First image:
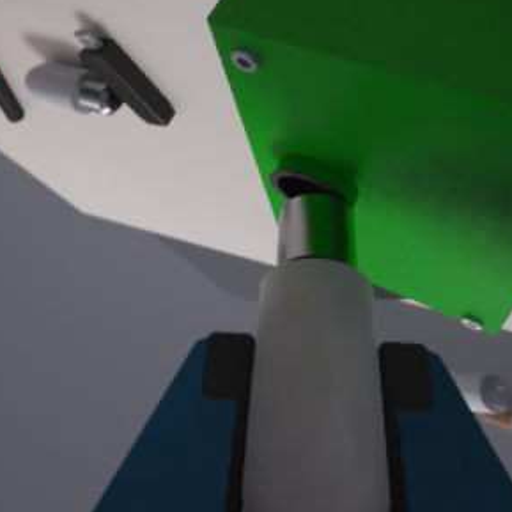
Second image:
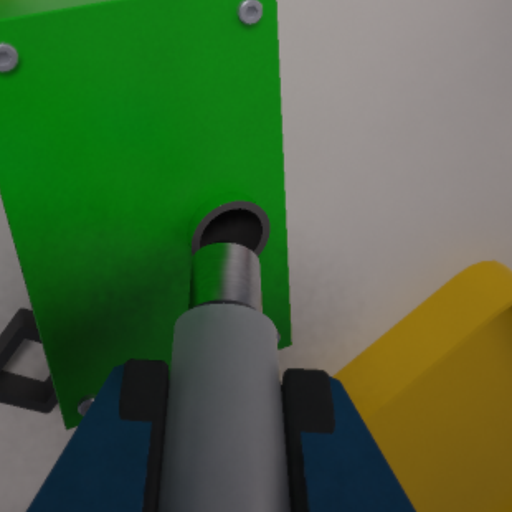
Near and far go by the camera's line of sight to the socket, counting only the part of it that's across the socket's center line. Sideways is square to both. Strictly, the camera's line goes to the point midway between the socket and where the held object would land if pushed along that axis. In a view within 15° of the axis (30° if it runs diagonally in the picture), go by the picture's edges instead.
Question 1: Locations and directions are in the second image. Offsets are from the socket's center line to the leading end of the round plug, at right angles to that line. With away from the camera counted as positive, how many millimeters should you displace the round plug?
-0.7 mm

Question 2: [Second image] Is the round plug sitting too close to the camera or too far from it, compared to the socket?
Too far

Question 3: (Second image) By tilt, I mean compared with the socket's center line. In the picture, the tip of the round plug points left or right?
right

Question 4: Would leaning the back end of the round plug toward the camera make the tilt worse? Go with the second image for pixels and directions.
No

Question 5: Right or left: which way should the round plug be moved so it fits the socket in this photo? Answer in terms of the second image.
right

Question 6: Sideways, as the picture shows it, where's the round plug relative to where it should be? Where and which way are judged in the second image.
Too far left
